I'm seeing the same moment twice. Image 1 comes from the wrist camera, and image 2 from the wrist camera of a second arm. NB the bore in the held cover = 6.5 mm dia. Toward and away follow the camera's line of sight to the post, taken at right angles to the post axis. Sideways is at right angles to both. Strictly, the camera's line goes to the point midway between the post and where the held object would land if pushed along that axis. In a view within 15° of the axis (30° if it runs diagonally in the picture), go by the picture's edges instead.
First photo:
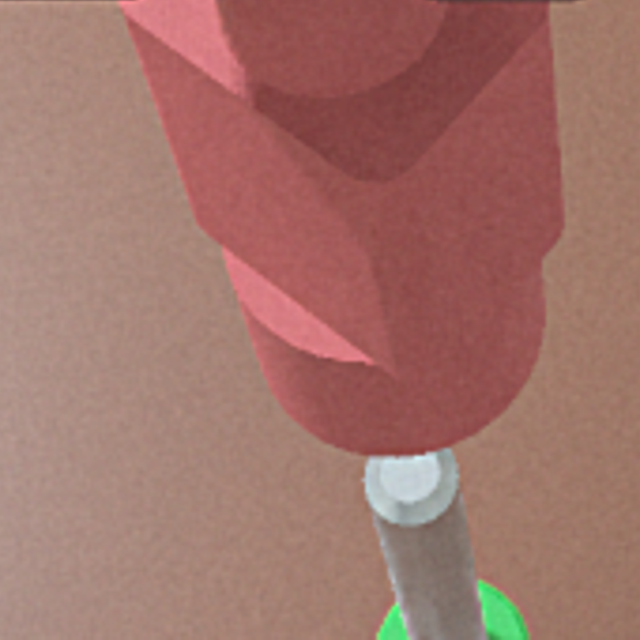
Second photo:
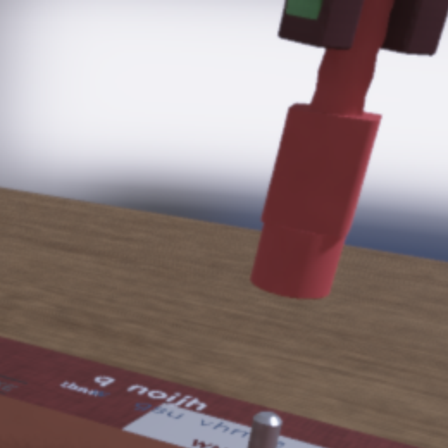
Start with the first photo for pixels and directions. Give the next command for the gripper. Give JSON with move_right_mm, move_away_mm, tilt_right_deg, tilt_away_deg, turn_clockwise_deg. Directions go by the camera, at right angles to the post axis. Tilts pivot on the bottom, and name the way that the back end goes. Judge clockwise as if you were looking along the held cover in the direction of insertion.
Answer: {"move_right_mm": -1.4, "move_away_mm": 0.3, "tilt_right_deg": 0, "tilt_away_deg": -4, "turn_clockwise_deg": 0}

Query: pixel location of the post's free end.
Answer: [410, 472]

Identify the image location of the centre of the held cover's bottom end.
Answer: [401, 319]

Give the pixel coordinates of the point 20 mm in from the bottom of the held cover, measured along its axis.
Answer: [363, 142]

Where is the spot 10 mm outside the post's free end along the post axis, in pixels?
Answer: [398, 423]

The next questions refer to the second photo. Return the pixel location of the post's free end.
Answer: [268, 414]

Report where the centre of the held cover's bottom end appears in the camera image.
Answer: [289, 286]

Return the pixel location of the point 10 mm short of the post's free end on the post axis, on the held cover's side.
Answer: [277, 370]

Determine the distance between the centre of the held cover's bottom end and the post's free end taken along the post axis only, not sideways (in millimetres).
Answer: 27.7

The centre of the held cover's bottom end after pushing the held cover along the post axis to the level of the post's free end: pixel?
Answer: [262, 415]

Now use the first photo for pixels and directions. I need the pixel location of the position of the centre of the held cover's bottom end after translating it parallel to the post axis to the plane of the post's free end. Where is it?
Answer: [432, 471]
